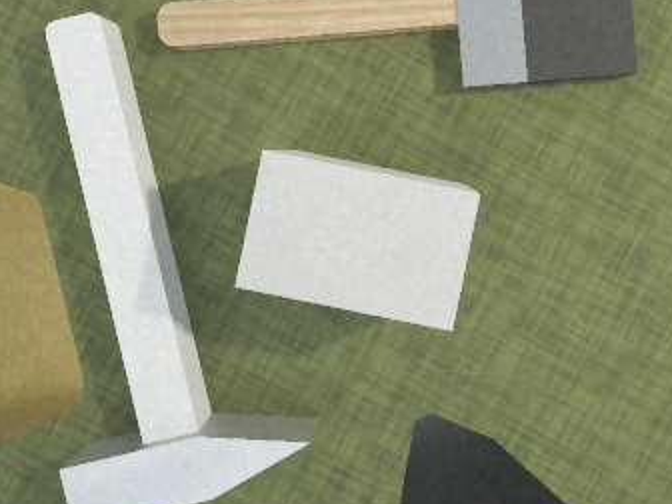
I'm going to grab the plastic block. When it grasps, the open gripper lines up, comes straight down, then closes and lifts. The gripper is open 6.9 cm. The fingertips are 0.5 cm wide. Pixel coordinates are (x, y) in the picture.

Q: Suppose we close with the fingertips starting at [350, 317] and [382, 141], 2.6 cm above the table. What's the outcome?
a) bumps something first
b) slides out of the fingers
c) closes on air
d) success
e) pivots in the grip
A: d
